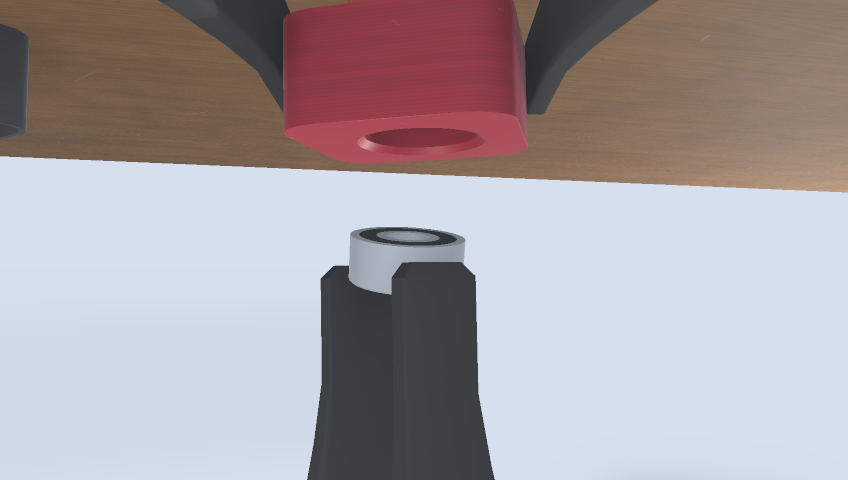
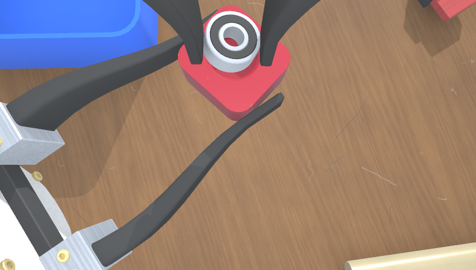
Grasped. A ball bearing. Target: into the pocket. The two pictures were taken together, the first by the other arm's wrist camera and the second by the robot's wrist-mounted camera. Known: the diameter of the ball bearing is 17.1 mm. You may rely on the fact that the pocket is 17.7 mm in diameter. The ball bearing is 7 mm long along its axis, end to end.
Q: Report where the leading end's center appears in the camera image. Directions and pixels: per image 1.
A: (408,236)
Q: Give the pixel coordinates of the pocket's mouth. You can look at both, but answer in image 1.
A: (421,142)
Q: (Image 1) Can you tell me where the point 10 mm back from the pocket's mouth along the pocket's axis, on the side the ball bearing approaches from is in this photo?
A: (422,206)
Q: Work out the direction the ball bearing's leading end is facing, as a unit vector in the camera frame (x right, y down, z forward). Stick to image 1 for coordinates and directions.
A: [0.06, -0.98, -0.18]
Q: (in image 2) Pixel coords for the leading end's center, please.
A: (228,47)
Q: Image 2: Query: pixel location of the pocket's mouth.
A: (233,54)
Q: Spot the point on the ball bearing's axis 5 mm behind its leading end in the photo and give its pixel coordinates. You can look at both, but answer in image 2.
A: (232,39)
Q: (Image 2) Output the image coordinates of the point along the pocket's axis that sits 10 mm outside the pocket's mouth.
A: (233,42)
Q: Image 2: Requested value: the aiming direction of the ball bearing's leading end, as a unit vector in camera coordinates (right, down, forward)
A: [-0.24, 0.22, 0.95]
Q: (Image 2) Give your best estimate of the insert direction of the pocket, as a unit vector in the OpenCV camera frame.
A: [-0.01, 0.16, 0.99]
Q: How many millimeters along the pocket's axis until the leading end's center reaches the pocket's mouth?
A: 14.7 mm
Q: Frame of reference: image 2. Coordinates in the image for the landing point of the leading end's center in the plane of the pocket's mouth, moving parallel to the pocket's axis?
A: (229,63)
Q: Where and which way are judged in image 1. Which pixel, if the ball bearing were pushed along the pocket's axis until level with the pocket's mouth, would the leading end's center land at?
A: (406,138)
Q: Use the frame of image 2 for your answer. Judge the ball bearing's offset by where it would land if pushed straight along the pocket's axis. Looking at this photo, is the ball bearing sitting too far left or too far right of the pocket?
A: It's sitting too far left.
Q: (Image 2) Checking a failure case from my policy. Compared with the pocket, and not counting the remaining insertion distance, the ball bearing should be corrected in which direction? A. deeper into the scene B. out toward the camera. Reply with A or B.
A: A
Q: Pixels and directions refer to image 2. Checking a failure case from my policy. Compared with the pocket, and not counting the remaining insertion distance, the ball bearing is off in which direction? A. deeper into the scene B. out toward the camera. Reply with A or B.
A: B
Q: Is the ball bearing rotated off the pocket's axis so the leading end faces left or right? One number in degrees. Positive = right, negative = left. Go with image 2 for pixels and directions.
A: -14
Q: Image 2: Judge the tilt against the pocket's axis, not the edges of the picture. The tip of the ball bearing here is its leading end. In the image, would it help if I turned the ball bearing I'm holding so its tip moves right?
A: Yes
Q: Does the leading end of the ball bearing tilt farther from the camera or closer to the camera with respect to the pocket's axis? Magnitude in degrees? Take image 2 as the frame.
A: 3° closer
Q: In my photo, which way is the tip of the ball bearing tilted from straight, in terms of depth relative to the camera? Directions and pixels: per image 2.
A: Toward the camera
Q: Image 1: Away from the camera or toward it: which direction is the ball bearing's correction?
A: Away from the camera.
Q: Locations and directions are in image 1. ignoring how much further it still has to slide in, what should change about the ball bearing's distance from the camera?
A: make it farther
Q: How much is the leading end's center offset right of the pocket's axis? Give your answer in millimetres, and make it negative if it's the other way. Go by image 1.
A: -2.3
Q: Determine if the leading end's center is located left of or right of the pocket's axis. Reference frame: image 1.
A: Left
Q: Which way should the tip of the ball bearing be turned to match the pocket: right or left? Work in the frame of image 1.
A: Left
